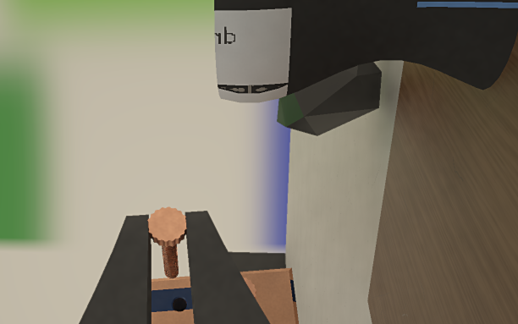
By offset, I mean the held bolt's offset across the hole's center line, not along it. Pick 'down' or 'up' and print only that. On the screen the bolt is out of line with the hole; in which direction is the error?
up

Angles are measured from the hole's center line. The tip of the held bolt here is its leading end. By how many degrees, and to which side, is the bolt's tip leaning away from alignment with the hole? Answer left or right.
3 degrees, left

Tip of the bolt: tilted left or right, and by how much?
Left by 3°

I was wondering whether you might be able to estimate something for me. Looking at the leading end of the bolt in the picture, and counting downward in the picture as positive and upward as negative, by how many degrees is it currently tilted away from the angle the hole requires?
+10°

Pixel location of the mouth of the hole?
(179, 304)

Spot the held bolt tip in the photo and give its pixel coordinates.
(171, 272)

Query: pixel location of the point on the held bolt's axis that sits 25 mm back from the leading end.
(167, 228)

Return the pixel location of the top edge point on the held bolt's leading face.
(171, 266)

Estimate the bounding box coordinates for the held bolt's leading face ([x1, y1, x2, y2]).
[164, 266, 178, 279]

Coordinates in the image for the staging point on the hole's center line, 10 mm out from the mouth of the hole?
(177, 297)

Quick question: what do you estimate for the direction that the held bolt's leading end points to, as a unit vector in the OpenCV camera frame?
[0.03, 0.47, 0.88]

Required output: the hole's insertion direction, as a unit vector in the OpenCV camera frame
[0.08, 0.32, 0.94]

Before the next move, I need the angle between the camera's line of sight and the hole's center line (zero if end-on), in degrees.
13 deg

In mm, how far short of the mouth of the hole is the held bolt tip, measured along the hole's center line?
Can't tell exactly from nearly end-on: roughly 17 to 37 mm. A side view would settle it.

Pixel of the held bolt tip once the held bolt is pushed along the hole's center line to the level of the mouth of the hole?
(178, 293)
